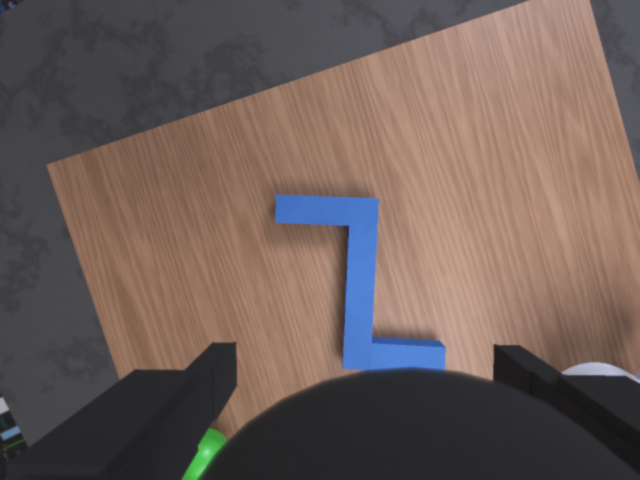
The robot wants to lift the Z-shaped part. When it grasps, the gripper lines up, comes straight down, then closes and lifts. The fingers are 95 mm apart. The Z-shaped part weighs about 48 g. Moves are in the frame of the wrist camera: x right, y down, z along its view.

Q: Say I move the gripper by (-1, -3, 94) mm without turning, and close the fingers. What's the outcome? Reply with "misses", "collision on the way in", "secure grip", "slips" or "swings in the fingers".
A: misses

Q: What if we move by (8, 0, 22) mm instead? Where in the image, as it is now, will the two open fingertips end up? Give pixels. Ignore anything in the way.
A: (266, 345) and (485, 348)

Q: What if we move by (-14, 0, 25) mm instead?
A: (219, 343) and (433, 345)
